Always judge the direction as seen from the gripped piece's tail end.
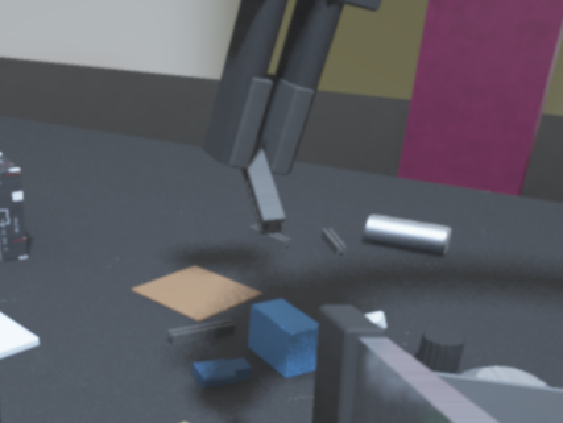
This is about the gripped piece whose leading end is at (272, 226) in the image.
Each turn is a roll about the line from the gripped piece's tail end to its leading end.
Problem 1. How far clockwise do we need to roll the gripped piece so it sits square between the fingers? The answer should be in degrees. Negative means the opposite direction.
-17

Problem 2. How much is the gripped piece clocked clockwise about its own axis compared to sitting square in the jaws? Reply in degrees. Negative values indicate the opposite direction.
+17
